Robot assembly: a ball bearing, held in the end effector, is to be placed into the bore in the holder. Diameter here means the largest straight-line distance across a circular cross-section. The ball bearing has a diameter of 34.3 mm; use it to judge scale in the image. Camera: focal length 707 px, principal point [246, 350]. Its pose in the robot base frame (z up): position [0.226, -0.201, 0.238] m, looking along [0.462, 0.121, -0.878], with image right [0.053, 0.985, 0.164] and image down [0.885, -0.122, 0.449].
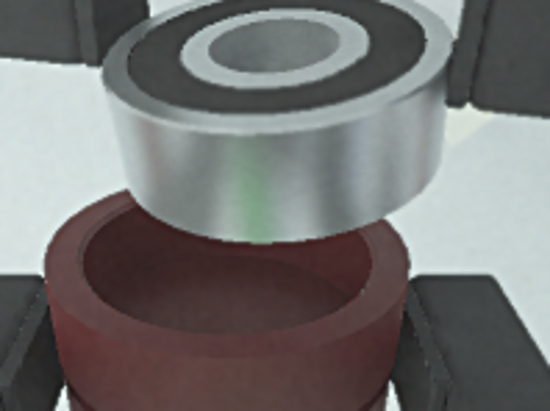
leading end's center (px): [280, 147]
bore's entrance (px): [228, 247]
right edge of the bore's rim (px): [371, 249]
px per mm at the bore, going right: 8.2
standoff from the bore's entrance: 13.3 mm
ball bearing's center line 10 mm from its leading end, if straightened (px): [284, 51]
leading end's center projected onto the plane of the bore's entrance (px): [276, 255]

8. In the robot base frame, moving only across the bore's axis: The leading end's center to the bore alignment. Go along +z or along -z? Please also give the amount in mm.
2.7 mm -z

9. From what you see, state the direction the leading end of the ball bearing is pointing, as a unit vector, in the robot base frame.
[0.95, 0.09, -0.29]

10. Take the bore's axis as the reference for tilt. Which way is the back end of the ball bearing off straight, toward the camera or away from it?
Toward the camera, by 8°.

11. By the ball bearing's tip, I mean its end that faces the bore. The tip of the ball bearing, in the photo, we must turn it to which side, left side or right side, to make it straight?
left

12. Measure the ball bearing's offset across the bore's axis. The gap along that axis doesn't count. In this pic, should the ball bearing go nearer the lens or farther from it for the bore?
Farther

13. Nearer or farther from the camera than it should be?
nearer

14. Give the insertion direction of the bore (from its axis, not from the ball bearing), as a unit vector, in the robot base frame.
[0.98, -0.03, -0.18]
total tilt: 10 degrees
